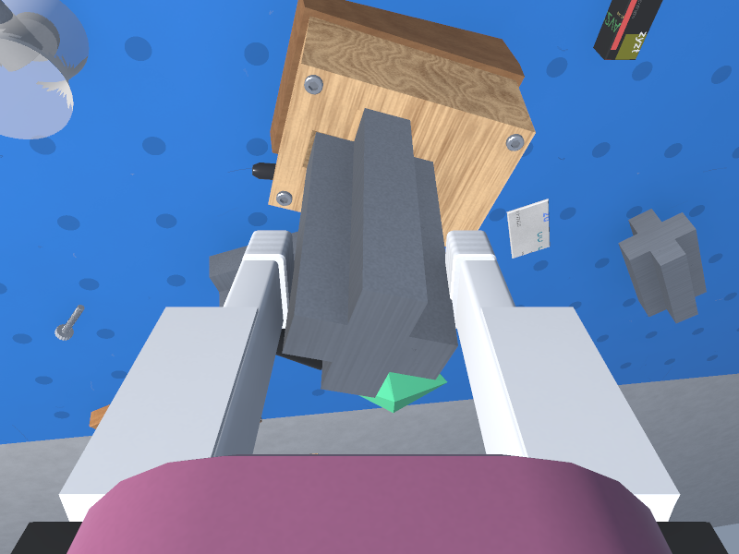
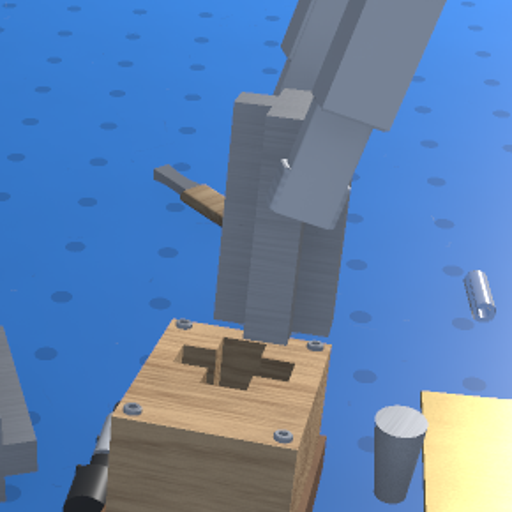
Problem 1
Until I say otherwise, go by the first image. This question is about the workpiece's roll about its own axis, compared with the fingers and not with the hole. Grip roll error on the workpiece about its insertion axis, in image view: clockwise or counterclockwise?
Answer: clockwise
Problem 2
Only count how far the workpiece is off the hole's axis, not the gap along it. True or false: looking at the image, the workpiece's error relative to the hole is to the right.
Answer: True
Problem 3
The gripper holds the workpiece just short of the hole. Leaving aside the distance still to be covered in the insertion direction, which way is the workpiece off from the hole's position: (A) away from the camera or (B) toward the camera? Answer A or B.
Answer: B
